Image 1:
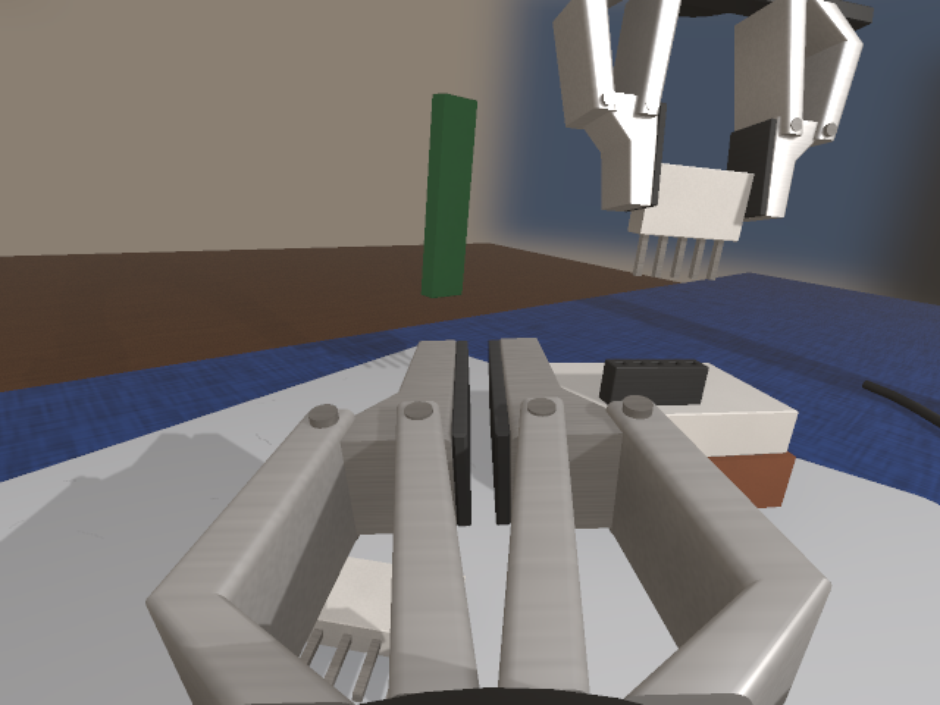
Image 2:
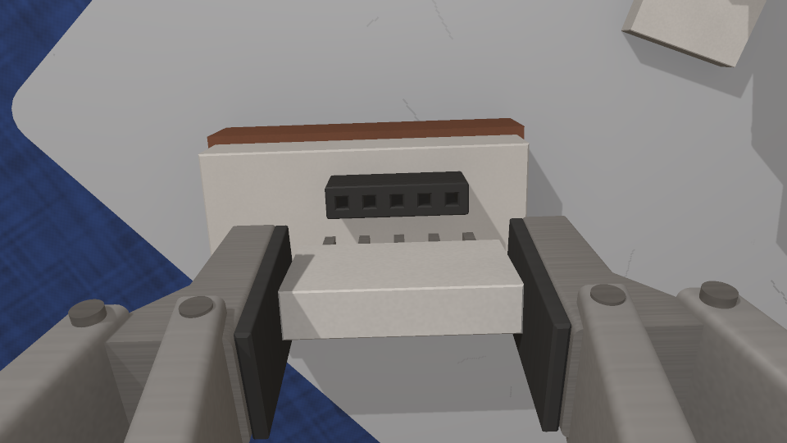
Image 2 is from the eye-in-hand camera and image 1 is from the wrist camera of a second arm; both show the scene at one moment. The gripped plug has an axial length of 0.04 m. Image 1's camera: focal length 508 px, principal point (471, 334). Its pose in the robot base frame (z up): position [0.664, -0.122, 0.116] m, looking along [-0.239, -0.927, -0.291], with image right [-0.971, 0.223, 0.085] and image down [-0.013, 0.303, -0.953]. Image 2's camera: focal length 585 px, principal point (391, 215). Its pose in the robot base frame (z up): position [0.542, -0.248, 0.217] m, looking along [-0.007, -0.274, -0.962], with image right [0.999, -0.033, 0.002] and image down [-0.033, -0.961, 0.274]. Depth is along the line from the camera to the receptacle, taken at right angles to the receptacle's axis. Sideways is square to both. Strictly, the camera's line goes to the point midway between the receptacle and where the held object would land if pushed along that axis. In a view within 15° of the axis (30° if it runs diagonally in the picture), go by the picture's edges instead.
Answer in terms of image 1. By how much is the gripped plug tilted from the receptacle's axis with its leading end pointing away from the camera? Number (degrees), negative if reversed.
-0.2
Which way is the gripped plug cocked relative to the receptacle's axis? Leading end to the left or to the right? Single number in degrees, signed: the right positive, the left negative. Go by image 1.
-0.3
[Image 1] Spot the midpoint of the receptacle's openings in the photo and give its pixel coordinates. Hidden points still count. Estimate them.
(657, 362)
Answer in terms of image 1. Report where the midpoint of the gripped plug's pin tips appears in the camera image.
(674, 277)
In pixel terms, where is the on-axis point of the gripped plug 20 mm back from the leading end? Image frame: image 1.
(685, 224)
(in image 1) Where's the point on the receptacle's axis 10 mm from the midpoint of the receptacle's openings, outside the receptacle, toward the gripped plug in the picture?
(662, 339)
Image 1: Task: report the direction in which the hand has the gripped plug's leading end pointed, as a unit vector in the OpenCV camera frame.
[-0.09, 0.95, 0.29]
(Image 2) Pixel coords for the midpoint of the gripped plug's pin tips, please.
(399, 239)
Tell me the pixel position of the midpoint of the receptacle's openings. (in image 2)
(397, 201)
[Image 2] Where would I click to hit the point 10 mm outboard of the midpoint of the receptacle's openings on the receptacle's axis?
(397, 210)
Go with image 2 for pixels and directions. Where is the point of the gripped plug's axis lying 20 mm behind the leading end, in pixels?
(400, 270)
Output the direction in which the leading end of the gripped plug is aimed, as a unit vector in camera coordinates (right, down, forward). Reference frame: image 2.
[0.00, -0.27, 0.96]
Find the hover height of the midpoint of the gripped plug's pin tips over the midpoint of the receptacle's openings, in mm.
34.6
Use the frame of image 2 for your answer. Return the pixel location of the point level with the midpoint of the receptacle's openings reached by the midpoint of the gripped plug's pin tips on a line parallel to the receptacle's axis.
(397, 201)
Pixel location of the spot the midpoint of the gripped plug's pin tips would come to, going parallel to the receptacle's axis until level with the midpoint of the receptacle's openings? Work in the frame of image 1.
(657, 362)
